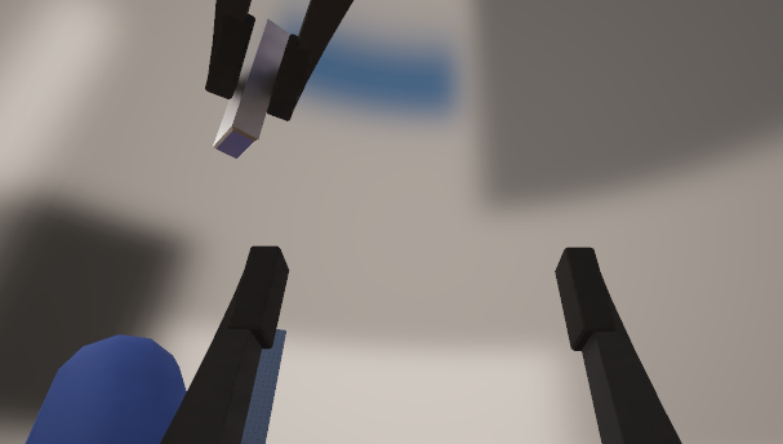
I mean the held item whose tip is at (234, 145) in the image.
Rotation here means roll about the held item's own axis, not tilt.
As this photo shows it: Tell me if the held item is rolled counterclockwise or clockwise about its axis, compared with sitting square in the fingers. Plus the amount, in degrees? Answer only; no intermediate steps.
clockwise, 15°
